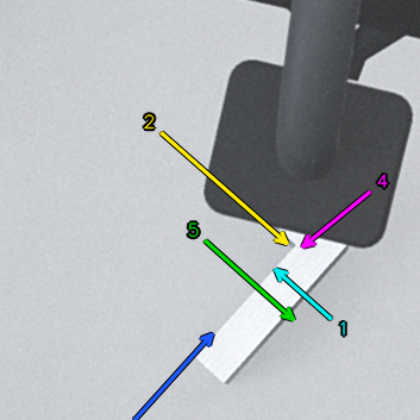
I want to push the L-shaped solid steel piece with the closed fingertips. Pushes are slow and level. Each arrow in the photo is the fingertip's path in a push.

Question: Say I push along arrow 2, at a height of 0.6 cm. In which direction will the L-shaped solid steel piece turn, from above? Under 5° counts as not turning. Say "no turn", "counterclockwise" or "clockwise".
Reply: clockwise
